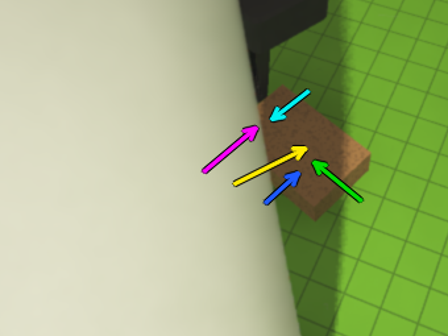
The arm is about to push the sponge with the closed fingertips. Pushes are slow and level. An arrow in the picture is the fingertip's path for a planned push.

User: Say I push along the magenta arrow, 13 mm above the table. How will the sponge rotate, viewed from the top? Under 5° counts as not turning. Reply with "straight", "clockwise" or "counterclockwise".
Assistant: clockwise
